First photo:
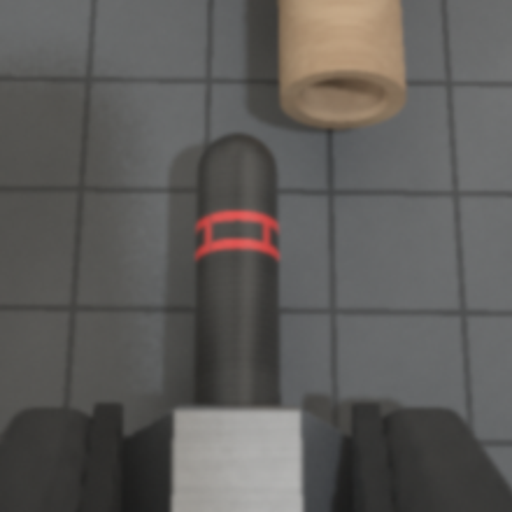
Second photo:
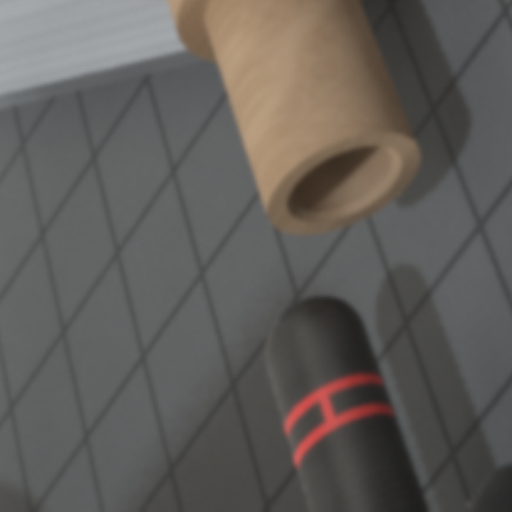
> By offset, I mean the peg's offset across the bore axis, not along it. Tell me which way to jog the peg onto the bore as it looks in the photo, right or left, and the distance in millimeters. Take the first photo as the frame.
Right, 9.0 millimeters
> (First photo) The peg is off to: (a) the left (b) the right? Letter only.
a
